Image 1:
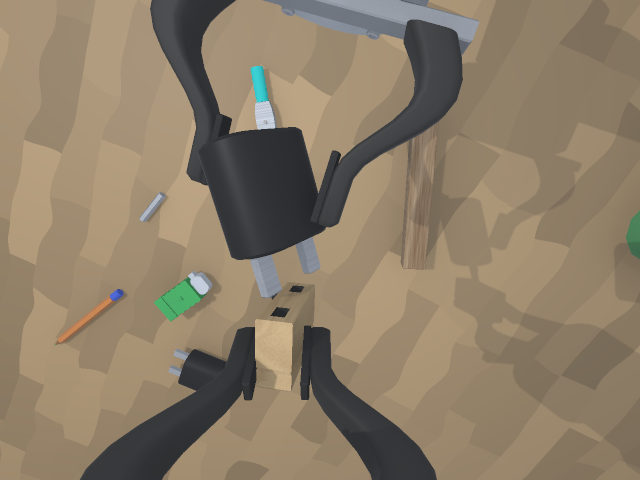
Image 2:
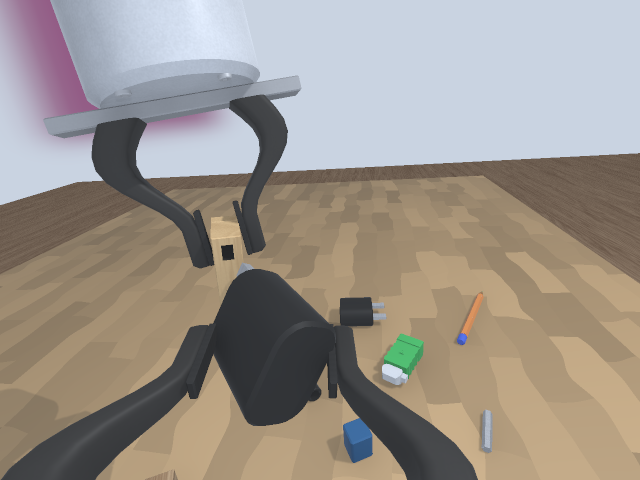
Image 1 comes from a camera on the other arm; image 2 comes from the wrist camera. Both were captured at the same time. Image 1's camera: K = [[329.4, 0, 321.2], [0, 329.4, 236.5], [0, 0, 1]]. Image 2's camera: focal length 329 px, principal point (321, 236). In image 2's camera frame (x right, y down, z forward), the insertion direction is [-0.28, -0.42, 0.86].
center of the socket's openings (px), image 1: (289, 299)
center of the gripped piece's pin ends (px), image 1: (293, 282)
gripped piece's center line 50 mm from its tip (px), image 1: (254, 147)
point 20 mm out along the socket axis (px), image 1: (290, 244)
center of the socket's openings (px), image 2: (230, 275)
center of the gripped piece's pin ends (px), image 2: (232, 292)
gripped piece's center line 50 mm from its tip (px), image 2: (289, 369)
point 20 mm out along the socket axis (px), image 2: (232, 303)
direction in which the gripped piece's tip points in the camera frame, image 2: [-0.56, -0.35, 0.75]
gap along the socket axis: 4.4 mm
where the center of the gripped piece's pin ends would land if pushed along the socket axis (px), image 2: (232, 286)
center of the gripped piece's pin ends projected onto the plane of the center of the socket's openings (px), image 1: (293, 293)

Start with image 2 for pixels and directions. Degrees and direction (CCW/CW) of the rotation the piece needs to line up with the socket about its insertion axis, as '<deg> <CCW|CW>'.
30 CCW

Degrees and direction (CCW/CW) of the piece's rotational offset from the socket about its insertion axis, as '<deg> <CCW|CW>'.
30 CW

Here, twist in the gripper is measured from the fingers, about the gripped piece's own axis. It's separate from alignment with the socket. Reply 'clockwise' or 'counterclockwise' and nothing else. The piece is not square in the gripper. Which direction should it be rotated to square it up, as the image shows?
counterclockwise

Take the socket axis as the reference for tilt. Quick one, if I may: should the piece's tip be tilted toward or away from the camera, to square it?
Toward

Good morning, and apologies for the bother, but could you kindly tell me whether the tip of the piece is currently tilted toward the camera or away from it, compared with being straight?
Away

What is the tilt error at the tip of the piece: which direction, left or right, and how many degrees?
Left, 17°

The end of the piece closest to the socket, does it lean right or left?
It leans left.

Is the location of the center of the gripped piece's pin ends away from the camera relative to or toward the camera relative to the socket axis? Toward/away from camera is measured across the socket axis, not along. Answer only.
away
